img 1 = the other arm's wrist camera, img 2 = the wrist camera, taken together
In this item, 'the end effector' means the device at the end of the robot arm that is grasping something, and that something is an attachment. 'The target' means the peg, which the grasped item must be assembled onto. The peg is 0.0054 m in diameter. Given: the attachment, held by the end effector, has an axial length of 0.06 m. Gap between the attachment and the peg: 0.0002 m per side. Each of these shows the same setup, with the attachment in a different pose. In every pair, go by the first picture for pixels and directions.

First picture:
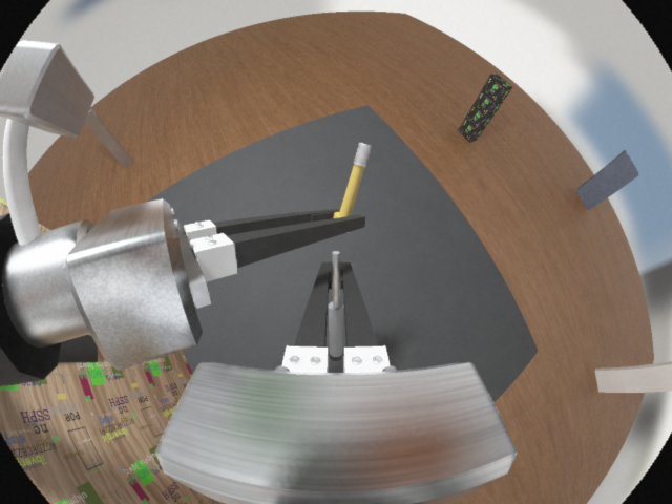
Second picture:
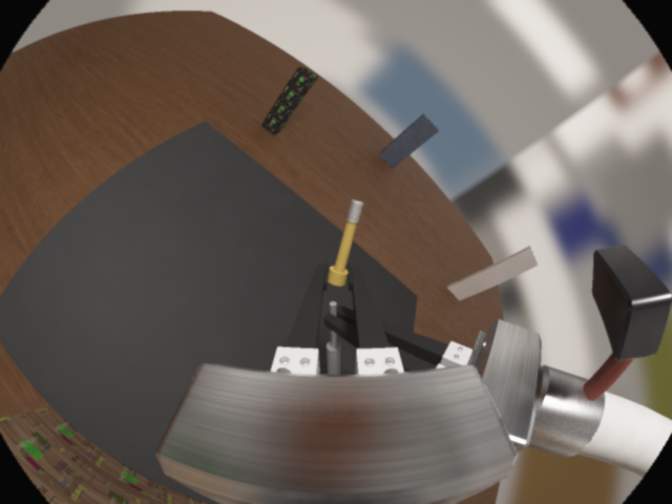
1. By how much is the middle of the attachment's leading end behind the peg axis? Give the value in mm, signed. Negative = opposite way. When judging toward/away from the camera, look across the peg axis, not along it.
0

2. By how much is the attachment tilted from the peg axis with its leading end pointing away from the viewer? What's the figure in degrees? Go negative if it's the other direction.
5
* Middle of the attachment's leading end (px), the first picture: (340, 228)
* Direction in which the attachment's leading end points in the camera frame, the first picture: [-0.25, 0.85, 0.47]

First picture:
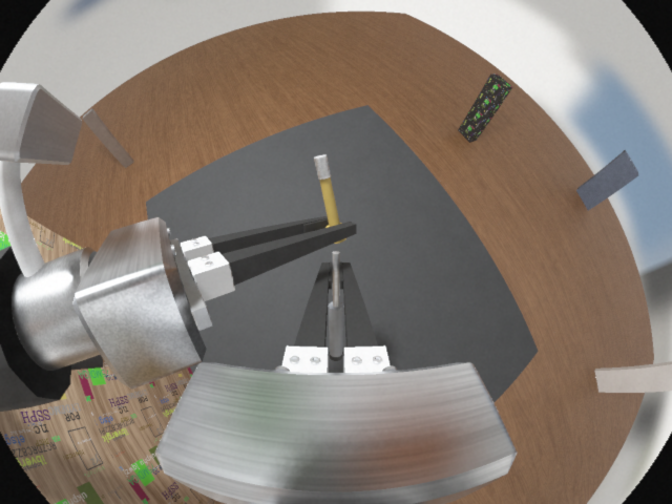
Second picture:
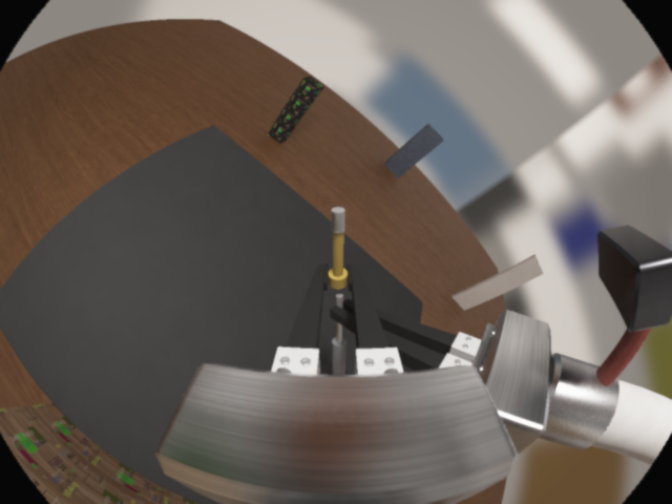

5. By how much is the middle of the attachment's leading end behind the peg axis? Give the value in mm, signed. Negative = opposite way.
3

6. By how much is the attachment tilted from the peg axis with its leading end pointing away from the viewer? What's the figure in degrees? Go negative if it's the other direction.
10
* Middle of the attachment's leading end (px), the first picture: (337, 238)
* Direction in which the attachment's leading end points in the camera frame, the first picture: [0.18, 0.82, 0.54]

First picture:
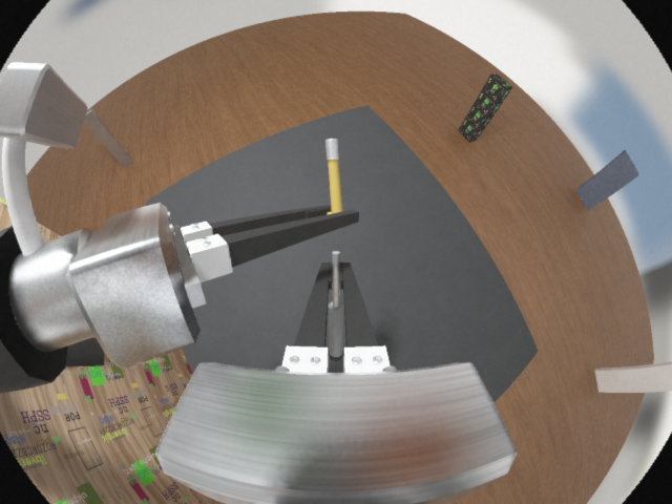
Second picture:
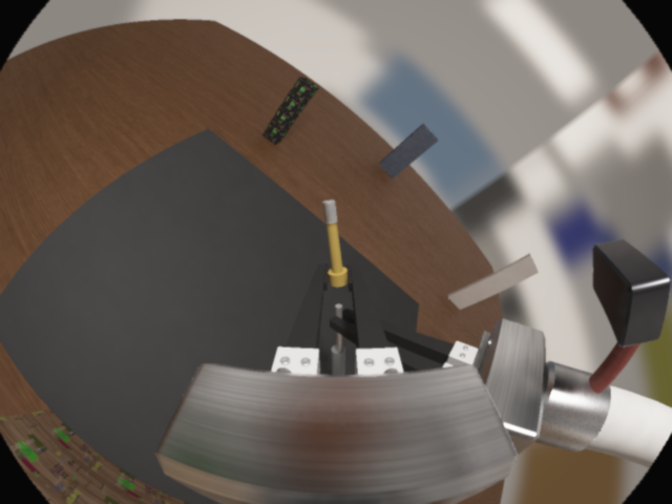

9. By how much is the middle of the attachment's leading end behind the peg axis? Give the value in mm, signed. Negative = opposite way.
1

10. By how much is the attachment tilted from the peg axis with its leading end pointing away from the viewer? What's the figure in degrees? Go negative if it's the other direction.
-5
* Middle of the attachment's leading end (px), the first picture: (338, 225)
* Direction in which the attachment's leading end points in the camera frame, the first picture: [0.08, 0.95, 0.31]
